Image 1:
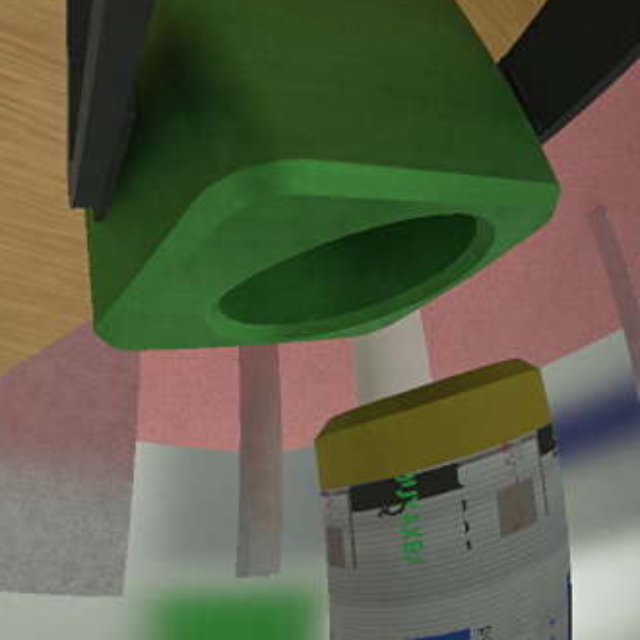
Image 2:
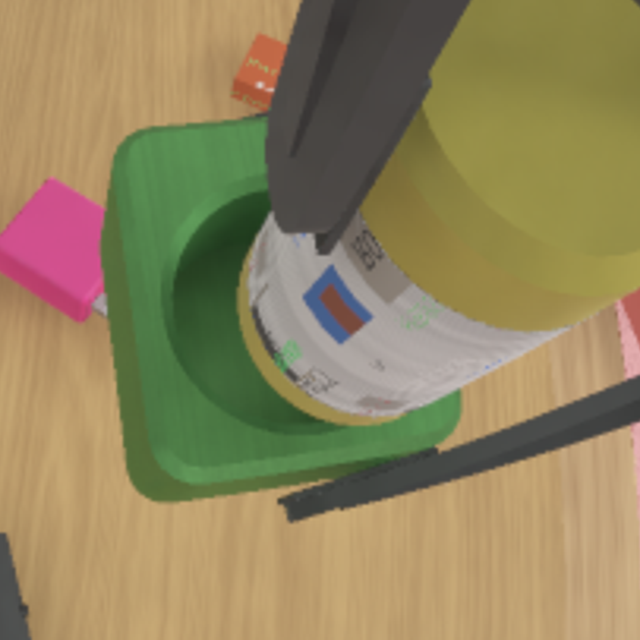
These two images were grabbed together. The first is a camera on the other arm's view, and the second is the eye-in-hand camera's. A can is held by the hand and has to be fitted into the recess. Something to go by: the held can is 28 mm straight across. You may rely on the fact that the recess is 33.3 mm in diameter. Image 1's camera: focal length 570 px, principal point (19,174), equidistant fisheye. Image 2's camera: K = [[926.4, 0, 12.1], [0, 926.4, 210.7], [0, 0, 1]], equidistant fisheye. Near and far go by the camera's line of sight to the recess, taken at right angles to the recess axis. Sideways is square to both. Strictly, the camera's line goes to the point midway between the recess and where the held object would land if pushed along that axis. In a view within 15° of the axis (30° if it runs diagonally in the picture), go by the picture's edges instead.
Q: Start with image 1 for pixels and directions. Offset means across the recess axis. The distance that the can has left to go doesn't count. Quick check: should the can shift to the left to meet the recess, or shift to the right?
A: It should shift to the left.

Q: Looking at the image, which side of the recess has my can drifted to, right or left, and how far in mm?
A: Right, 5.5 mm
